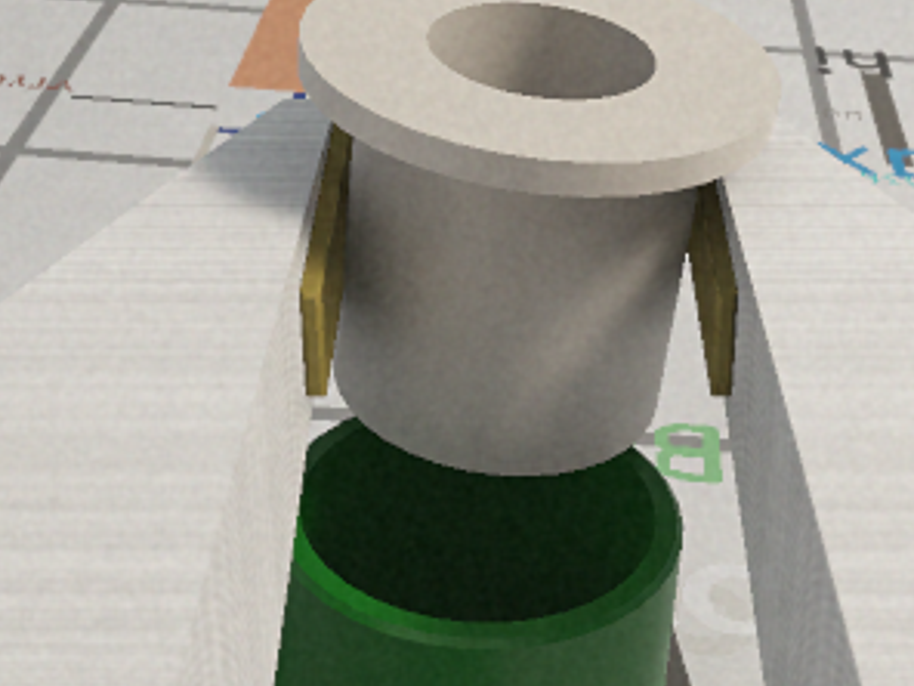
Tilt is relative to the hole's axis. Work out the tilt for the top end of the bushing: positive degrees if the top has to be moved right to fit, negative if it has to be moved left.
-4°
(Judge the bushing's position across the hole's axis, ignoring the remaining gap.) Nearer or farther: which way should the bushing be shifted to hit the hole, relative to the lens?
Nearer
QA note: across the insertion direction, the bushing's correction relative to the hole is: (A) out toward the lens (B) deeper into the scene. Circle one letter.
A
